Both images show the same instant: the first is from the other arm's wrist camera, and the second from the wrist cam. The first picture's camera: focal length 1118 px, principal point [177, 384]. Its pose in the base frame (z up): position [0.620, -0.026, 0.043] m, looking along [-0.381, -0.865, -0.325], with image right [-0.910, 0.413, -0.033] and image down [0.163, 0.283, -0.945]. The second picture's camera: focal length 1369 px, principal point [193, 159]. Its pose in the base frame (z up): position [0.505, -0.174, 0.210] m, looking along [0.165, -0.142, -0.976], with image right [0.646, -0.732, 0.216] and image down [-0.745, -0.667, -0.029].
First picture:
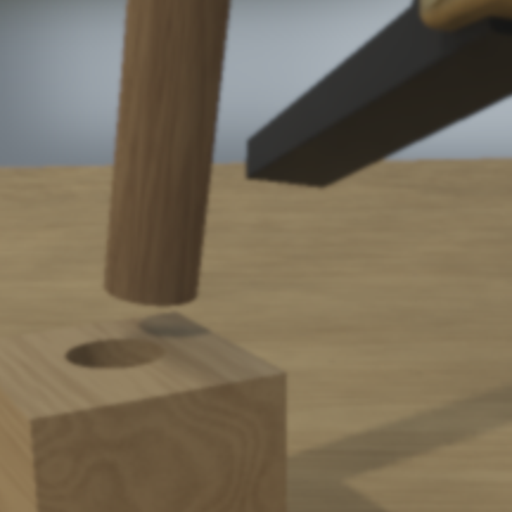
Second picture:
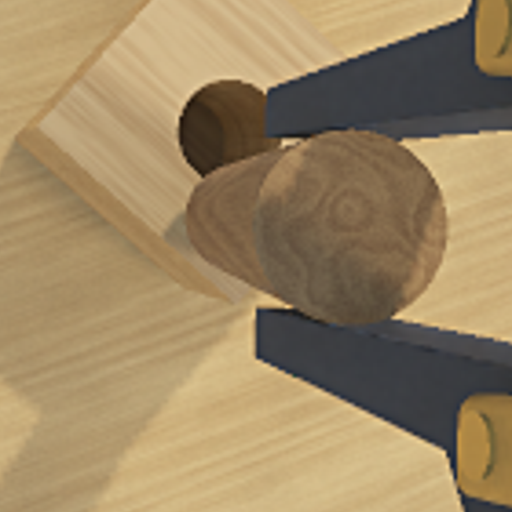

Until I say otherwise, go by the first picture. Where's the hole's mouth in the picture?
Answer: [115, 353]
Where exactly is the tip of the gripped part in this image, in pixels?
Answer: [150, 290]
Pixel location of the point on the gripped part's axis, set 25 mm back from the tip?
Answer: [163, 160]
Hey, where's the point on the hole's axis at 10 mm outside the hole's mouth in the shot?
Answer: [112, 300]
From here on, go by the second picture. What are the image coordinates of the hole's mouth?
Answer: [230, 132]
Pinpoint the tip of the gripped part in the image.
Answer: [239, 218]
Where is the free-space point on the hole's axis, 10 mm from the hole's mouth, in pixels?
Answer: [245, 129]
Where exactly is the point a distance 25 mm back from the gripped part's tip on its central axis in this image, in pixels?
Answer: [256, 219]
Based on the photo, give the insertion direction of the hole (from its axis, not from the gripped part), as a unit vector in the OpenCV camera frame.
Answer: [-0.22, 0.03, 0.98]
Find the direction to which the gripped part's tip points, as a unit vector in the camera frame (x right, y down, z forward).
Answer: [-0.07, 0.03, 1.00]
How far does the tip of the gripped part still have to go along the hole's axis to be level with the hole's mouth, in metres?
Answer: 0.0082 m
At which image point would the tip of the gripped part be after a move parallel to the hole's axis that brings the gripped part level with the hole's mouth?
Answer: [227, 217]
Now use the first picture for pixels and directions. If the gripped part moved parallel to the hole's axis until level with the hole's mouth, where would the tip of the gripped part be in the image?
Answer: [152, 331]
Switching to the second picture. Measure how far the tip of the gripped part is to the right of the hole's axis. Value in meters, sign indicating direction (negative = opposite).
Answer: -0.0005
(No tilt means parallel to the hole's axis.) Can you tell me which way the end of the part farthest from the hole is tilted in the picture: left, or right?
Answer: Left
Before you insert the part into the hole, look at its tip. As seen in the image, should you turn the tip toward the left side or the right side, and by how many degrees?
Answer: The left side, 8.6 degrees
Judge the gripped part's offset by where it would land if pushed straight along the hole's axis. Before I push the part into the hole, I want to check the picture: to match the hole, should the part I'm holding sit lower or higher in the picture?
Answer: higher
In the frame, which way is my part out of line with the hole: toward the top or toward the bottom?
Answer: bottom
